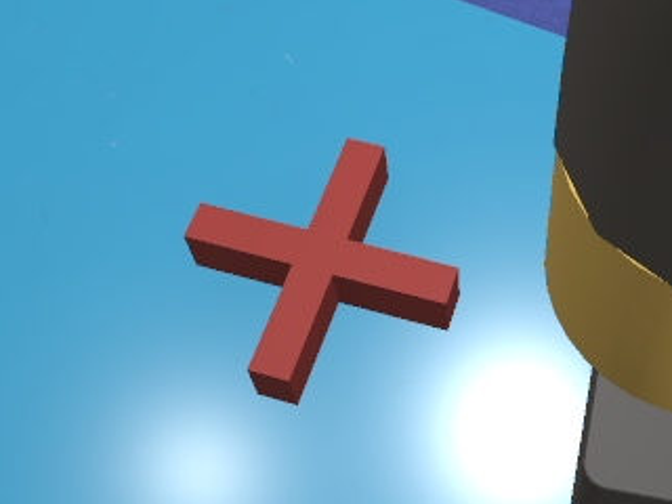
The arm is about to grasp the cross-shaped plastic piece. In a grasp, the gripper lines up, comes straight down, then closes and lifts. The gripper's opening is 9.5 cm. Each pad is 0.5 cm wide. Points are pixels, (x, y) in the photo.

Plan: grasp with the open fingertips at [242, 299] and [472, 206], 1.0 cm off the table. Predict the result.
It's held firmly, and lifts cleanly.
